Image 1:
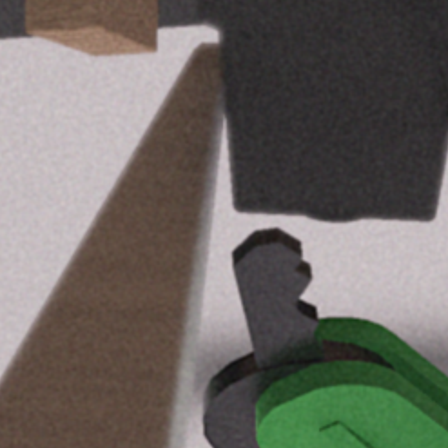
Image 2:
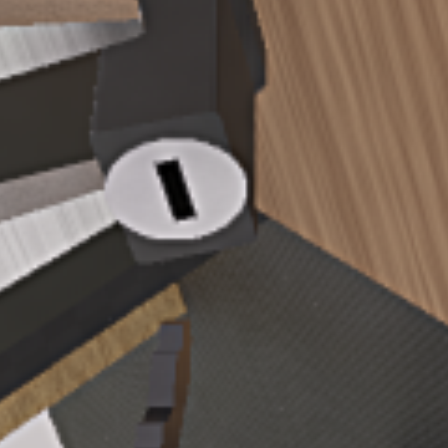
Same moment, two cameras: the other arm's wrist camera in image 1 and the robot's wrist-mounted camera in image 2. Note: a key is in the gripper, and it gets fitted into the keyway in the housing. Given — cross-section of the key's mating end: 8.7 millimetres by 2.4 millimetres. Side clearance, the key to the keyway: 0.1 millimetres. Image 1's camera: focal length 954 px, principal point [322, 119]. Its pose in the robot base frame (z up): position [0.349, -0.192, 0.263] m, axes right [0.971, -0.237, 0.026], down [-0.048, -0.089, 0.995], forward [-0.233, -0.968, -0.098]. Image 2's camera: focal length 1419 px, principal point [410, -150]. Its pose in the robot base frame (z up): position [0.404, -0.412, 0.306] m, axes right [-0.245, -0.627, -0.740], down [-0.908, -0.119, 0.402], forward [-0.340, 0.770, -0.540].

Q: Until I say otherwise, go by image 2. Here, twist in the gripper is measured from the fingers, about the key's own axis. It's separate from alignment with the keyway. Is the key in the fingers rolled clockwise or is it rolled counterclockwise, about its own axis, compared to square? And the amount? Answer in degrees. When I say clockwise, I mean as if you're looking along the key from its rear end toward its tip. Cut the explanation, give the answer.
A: 0.0°
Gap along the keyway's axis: 11.9 mm
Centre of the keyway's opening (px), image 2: [176, 190]
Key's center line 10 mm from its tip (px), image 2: [163, 408]
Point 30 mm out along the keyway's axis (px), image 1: [329, 315]
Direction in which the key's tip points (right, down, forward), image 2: [0.00, -0.45, 0.89]
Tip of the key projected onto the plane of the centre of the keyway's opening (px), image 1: [264, 168]
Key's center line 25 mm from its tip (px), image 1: [293, 363]
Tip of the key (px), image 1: [266, 236]
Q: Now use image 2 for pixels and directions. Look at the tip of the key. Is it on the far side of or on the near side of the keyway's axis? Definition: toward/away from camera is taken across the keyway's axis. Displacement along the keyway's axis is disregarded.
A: Far side
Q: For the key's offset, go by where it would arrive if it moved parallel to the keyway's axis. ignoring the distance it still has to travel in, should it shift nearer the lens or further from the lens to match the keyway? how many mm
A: nearer the lens, 7.3 mm
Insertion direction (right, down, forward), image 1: [0.02, -0.67, -0.74]
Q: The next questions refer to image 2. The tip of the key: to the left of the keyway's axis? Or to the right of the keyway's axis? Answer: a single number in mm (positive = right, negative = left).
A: 0.9
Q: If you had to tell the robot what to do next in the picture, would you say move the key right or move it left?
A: I'd say move it left.
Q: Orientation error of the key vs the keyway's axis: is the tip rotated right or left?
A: Right
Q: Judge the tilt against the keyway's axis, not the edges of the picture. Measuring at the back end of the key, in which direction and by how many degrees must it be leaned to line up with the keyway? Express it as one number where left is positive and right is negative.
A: -6.6°
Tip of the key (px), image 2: [179, 329]
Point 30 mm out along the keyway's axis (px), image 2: [164, 442]
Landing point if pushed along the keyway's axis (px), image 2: [182, 238]
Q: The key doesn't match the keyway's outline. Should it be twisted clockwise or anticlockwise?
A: anticlockwise
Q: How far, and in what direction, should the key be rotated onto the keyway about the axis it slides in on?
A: 9.0 degrees counterclockwise
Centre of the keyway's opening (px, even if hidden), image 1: [336, 163]
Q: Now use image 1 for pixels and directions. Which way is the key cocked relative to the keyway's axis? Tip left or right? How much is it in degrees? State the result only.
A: Left, 6.5°
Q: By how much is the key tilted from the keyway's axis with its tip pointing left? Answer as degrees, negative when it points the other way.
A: 6.5
